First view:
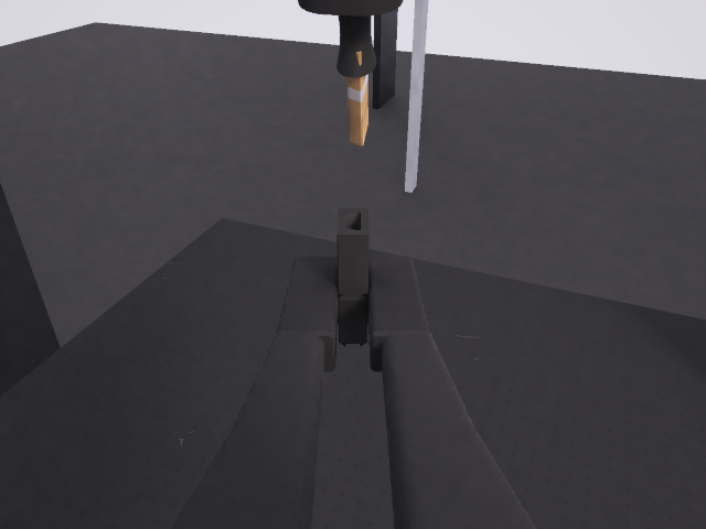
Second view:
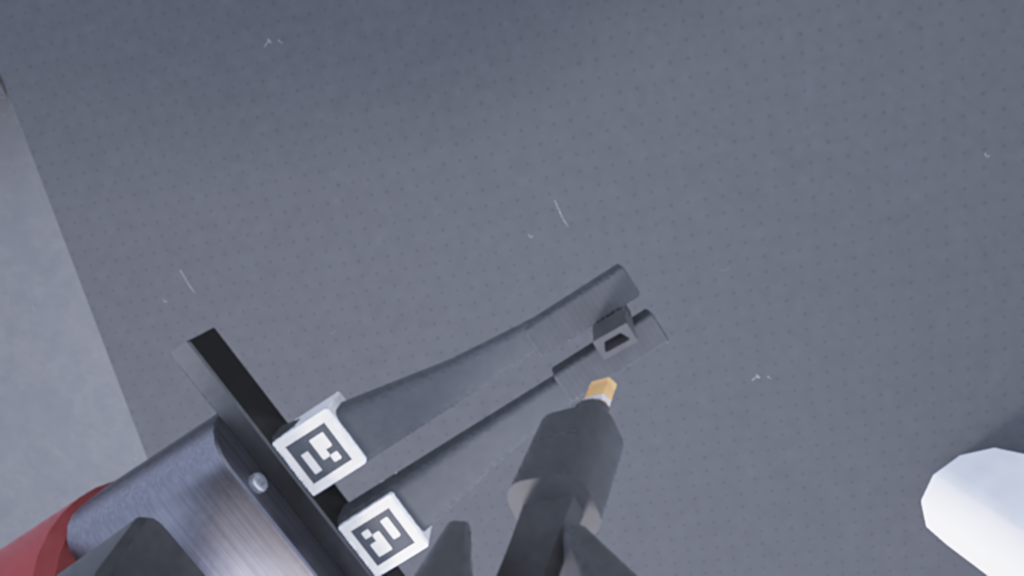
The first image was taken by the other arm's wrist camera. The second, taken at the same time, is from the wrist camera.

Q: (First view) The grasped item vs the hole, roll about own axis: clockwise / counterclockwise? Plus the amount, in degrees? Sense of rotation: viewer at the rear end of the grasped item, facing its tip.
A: Clockwise, 9°
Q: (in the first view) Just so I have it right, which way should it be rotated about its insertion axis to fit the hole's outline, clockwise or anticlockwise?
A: Anticlockwise
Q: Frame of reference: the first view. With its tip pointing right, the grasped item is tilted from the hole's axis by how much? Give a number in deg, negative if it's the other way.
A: +2
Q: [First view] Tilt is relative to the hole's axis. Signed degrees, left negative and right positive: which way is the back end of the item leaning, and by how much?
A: -2°
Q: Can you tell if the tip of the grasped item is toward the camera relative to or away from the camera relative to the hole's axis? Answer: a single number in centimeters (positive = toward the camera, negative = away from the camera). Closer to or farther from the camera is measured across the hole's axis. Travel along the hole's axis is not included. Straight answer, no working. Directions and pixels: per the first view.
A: +0.46
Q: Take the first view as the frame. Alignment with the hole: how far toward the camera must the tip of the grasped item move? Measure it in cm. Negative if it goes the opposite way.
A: -0.46
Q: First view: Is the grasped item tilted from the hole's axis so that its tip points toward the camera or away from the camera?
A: Away
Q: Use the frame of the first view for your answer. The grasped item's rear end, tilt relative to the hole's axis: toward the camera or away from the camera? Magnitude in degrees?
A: Toward, 13°
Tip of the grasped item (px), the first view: [358, 134]
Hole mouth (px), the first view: [352, 220]
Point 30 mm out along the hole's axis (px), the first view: [352, 29]
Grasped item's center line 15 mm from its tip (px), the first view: [355, 32]
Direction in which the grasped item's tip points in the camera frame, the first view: [0.03, 0.69, 0.72]
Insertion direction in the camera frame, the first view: [0.00, 0.84, 0.55]
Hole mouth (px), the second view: [615, 341]
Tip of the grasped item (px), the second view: [601, 383]
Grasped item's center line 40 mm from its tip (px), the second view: [551, 513]
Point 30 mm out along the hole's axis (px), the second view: [623, 398]
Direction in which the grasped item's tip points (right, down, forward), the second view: [0.32, -0.34, 0.89]
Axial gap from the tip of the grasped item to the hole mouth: 1.66 cm
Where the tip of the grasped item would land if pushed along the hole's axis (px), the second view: [600, 354]
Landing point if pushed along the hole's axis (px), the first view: [358, 234]
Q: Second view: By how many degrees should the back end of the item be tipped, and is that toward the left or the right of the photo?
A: 13°, toward the right.
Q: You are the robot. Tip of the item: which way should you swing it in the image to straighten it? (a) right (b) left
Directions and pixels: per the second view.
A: b
